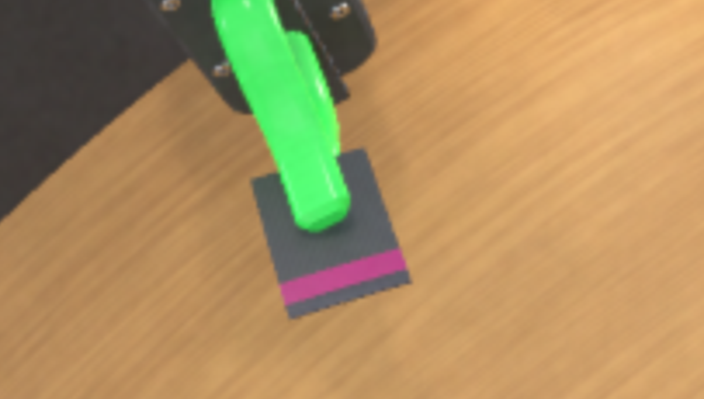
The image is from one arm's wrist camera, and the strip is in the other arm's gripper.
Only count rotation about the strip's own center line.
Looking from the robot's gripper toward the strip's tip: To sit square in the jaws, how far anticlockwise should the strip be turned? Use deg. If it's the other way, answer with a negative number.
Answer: -17
